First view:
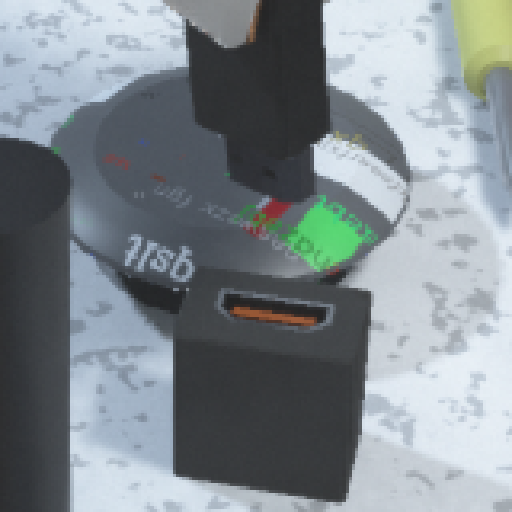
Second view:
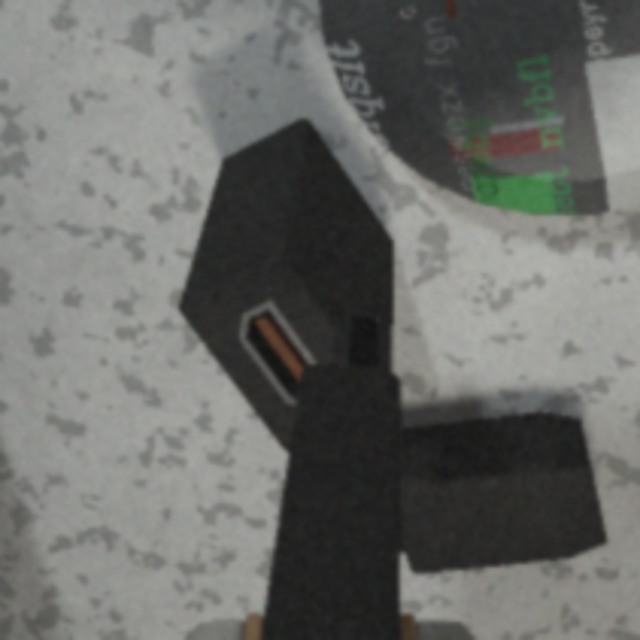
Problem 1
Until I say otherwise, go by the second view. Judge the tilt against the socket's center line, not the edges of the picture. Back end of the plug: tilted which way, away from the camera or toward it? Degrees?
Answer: Toward the camera, 8°
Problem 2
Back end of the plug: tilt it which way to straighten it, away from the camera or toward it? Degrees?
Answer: Away from the camera, 8°
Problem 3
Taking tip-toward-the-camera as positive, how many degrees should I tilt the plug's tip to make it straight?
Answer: 8 degrees
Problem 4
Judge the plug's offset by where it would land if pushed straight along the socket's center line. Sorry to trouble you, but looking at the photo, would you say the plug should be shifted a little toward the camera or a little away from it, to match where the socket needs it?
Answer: away
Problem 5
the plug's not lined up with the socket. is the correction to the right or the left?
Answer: to the left
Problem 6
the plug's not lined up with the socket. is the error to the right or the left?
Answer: to the right
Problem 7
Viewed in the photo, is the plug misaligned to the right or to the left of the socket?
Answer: Right
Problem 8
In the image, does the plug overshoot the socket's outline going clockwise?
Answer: Yes.
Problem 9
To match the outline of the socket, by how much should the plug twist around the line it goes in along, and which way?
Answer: Anticlockwise, 33°.
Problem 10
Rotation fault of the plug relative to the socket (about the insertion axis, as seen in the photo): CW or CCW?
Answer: CW
